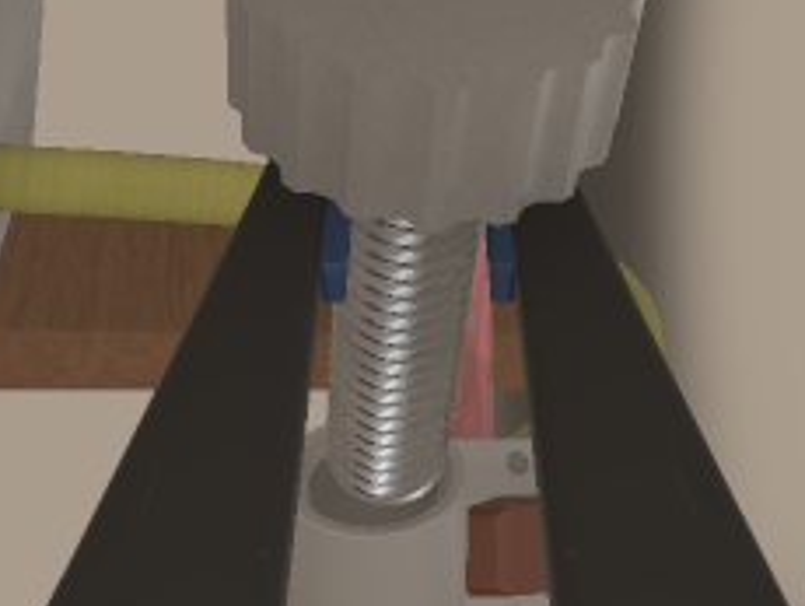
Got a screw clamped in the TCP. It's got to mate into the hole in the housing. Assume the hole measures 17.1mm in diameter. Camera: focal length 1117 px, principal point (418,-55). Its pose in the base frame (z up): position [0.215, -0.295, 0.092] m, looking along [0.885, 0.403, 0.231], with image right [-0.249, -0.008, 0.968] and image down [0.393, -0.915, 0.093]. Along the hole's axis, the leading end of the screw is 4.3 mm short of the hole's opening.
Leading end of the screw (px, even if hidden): (385,450)
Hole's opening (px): (373,469)
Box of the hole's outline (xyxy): [308, 429, 437, 514]
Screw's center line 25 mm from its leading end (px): (399,322)
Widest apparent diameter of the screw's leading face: 113 px
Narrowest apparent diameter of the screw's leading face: 103 px
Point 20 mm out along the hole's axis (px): (372,330)
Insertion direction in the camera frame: [0.00, 0.98, 0.20]
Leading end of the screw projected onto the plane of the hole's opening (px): (386,480)
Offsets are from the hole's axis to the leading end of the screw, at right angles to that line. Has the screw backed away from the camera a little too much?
No
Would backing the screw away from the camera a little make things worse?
No
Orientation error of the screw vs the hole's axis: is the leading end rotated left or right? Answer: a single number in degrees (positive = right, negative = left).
-4
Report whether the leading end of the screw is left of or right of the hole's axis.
Right
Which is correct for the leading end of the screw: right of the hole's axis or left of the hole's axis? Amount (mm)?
Right, 2 mm
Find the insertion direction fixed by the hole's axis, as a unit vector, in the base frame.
[0.56, -0.82, 0.14]
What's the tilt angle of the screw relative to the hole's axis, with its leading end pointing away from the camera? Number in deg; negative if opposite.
+21
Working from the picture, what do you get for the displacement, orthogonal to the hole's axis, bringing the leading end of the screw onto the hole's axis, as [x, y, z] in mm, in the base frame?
[2.2, 1.3, -1.2]
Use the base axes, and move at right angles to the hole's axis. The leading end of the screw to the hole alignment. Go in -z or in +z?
-z
